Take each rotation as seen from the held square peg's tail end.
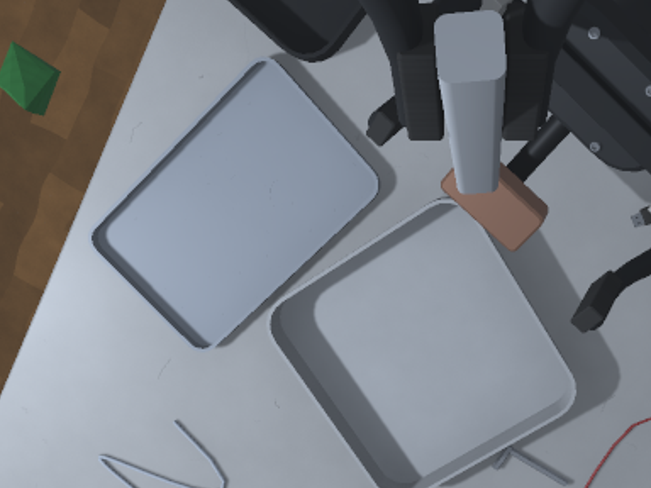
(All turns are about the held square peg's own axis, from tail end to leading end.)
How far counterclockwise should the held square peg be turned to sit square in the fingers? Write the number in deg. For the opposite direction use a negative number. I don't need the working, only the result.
-4
